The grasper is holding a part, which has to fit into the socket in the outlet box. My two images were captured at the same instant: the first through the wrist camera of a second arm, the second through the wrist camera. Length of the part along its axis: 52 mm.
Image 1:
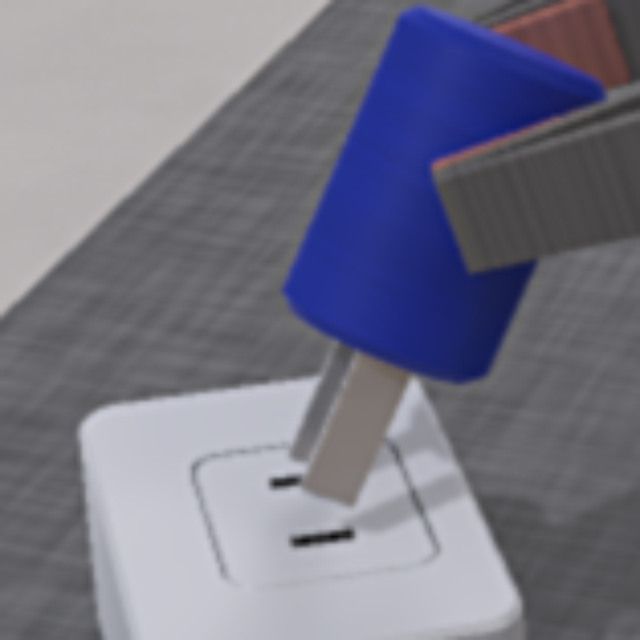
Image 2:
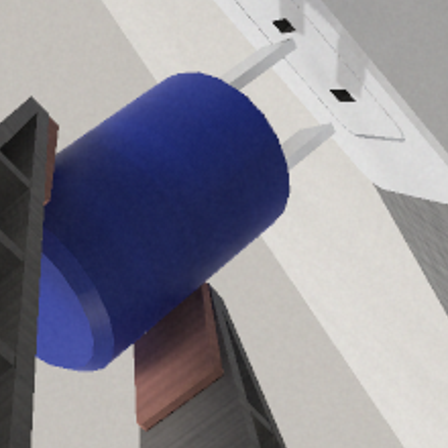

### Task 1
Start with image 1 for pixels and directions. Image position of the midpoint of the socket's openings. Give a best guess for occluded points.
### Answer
[311, 508]
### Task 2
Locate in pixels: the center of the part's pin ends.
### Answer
[318, 482]
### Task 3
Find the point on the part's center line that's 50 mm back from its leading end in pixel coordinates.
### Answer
[501, 63]
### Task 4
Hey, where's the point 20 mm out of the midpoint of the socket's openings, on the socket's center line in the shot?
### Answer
[302, 351]
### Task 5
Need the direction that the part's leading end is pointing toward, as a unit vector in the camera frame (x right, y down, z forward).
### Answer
[-0.39, 0.90, 0.21]
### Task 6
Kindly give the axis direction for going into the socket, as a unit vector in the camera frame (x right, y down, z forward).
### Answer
[0.05, 0.86, 0.51]
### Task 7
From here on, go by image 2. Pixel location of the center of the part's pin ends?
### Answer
[300, 88]
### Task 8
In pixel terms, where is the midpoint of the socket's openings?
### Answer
[313, 61]
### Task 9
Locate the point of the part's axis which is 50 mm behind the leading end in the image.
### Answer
[40, 288]
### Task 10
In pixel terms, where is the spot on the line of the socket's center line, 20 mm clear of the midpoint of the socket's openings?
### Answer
[209, 163]
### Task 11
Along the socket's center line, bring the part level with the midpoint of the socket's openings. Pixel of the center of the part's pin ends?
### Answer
[320, 68]
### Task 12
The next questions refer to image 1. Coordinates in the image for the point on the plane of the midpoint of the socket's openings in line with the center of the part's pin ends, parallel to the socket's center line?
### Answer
[320, 513]
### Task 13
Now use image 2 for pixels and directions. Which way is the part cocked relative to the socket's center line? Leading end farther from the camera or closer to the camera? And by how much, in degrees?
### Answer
farther, 31°
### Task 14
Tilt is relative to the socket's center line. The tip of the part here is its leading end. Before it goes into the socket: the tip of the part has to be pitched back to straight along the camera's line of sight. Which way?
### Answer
Toward the lens
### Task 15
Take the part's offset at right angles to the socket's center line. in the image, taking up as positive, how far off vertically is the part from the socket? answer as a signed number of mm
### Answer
-1 mm
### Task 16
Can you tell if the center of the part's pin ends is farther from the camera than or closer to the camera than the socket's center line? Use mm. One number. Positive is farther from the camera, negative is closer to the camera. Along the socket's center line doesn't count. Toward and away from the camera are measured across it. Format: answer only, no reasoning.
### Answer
0
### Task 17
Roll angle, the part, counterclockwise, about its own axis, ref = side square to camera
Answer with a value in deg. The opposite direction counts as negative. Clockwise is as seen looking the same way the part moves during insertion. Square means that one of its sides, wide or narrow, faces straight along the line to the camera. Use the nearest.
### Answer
-16
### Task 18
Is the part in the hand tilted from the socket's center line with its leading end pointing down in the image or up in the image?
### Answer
down
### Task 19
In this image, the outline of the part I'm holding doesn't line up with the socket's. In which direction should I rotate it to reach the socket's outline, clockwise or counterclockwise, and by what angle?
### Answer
Counterclockwise, 7°.
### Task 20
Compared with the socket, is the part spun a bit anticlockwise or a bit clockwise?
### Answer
clockwise
